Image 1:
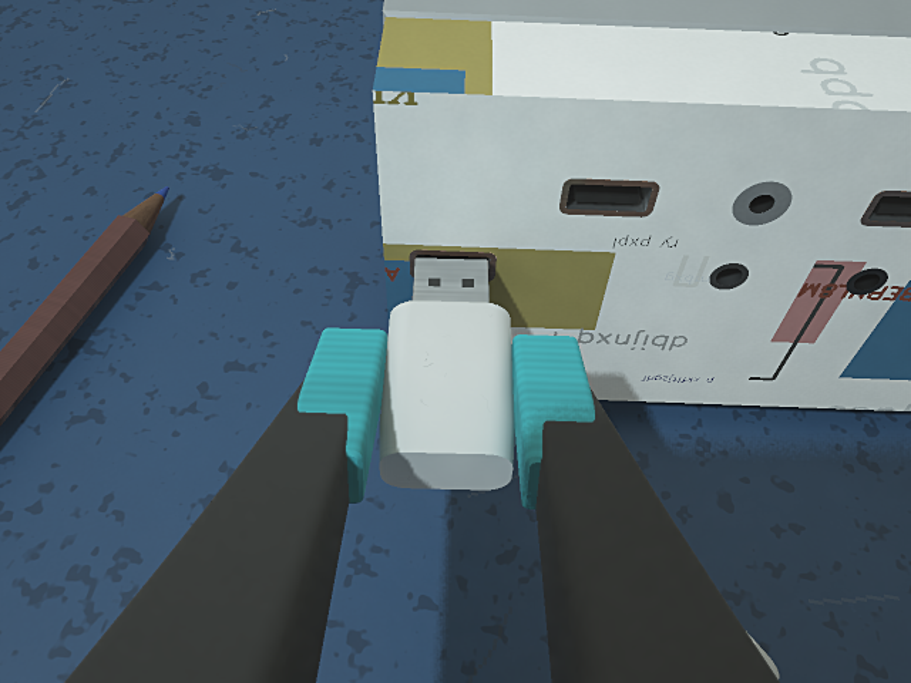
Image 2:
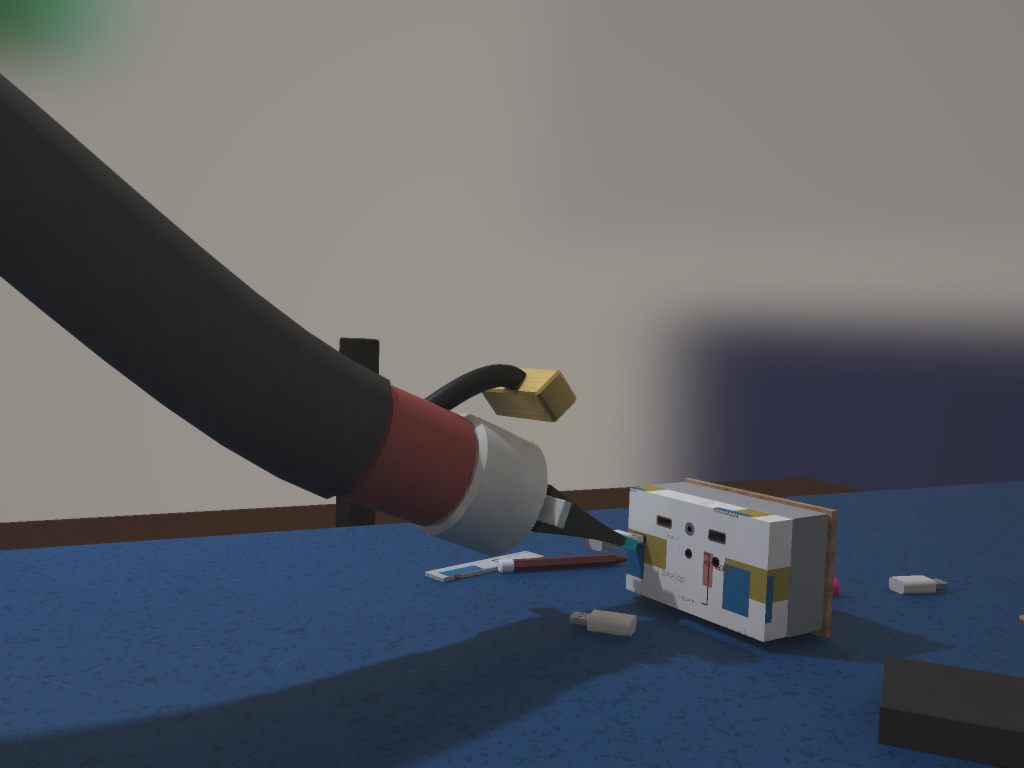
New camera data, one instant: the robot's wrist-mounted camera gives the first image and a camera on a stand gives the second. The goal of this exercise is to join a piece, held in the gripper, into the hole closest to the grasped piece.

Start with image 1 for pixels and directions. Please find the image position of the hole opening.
x=452, y=266
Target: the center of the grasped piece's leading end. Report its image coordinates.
x=451, y=267
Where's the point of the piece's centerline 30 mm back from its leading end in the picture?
x=447, y=417
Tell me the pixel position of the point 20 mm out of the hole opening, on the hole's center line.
x=448, y=360
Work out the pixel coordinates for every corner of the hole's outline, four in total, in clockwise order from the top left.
x=415, y=254, x=490, y=257, x=488, y=277, x=416, y=274
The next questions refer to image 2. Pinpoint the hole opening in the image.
x=639, y=538
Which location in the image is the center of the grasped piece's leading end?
x=637, y=537
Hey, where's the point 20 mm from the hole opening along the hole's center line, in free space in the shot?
x=616, y=541
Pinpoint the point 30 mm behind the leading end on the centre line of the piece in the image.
x=603, y=541
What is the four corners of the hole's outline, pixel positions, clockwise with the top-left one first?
x=633, y=532, x=645, y=536, x=645, y=543, x=633, y=539
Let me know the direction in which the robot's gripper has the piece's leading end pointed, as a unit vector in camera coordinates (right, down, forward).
[0.82, 0.01, 0.57]
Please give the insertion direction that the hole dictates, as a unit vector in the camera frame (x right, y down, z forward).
[0.83, -0.01, 0.56]
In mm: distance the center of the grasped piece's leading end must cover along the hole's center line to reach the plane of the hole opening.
1.2 mm
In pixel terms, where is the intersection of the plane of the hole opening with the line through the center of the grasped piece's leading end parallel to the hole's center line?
x=639, y=536
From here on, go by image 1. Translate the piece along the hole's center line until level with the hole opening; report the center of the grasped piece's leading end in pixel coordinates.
x=451, y=262
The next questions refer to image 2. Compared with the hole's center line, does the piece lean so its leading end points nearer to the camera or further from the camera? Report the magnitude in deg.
further, 1°
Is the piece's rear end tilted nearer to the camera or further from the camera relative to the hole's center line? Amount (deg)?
nearer, 1°
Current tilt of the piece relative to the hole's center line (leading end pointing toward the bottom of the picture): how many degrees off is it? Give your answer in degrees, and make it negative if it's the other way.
+1
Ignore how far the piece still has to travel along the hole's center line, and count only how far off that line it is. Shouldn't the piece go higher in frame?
No
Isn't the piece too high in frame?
Yes
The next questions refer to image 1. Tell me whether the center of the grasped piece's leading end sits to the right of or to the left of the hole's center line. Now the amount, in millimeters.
left, 0.2 mm
